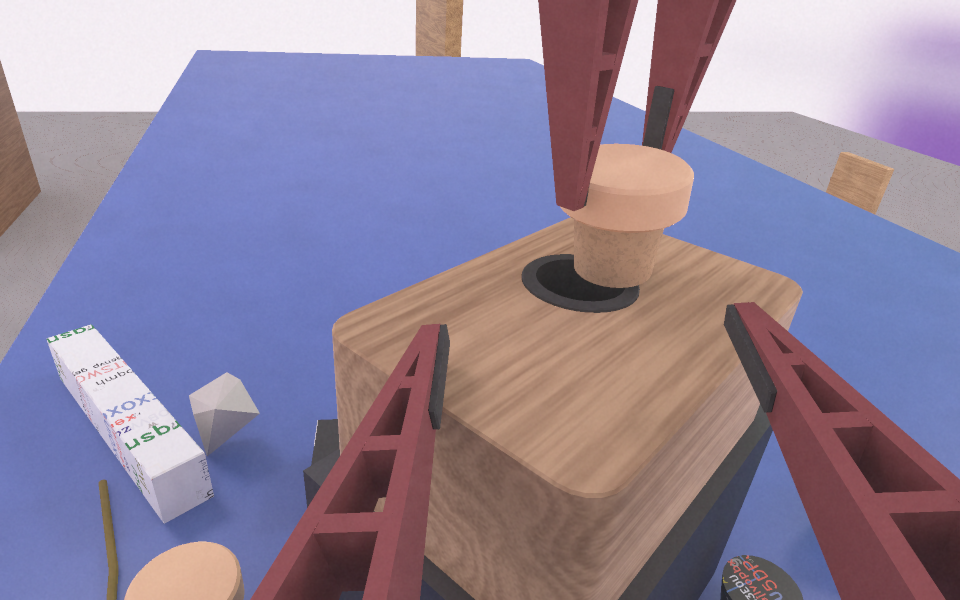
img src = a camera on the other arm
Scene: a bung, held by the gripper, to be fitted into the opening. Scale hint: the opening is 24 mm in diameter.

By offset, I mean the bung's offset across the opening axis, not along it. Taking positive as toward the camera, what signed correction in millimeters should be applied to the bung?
+8.1 mm
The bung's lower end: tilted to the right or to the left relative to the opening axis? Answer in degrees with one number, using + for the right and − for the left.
3
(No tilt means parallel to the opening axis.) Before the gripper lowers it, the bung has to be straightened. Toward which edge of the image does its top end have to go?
Right
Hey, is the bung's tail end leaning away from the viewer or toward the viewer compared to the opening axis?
toward
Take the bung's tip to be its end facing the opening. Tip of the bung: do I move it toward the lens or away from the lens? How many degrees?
Toward the lens, 5°
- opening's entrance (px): (580, 278)
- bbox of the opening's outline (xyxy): [536, 259, 625, 301]
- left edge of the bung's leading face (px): (574, 262)
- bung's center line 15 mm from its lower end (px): (619, 218)
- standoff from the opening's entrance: 1.2 mm
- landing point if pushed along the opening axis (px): (611, 271)
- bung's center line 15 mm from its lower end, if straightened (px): (622, 216)
